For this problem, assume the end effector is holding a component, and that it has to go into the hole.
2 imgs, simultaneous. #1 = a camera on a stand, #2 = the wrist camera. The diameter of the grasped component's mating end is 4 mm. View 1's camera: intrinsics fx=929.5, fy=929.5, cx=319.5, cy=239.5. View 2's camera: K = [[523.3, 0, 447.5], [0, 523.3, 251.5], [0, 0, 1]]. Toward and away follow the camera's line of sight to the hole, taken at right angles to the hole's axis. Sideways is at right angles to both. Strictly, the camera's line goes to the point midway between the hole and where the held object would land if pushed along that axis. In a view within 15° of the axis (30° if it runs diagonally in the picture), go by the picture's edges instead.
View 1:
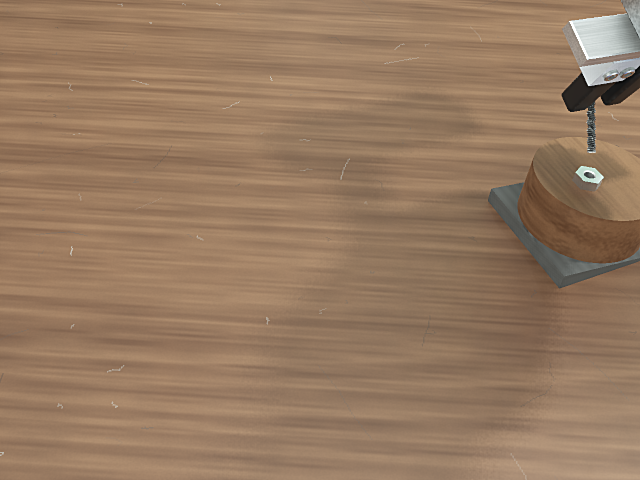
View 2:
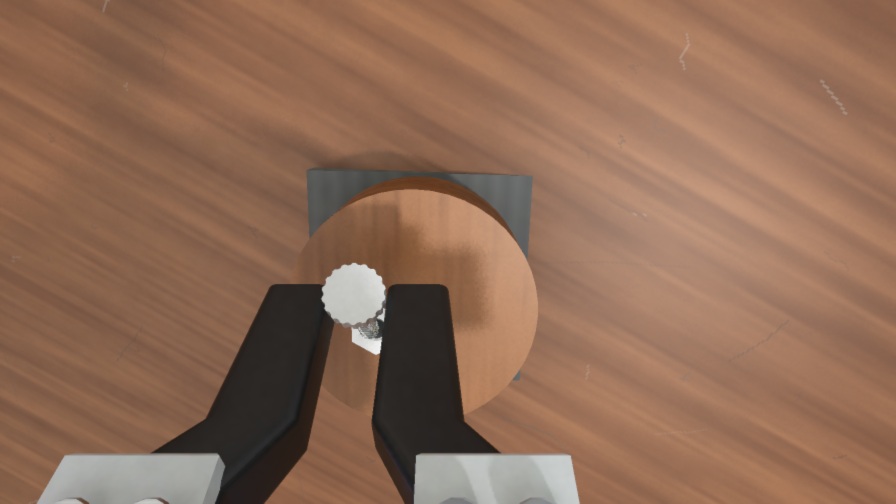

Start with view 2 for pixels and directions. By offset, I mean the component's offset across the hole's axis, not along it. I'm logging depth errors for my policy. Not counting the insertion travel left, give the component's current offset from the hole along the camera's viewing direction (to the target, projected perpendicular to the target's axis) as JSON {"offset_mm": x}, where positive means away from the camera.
{"offset_mm": -3.6}

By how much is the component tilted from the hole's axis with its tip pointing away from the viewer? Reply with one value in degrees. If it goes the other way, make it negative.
33

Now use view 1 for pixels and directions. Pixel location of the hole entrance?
(589, 174)

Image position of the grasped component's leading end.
(591, 152)

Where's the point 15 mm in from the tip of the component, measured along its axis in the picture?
(591, 116)

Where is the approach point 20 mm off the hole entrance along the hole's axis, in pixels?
(605, 137)

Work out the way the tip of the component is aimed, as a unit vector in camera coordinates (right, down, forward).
[0.06, 0.98, 0.18]

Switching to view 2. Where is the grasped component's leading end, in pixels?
(369, 330)

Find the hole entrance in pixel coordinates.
(375, 329)

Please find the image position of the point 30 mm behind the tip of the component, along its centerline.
(354, 294)

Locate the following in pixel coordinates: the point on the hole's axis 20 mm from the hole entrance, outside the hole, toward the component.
(361, 371)

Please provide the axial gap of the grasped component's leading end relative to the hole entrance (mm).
9.2 mm

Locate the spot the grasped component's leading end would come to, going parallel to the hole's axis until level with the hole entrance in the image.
(375, 313)

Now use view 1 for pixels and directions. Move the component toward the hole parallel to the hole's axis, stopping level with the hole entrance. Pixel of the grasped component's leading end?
(584, 169)
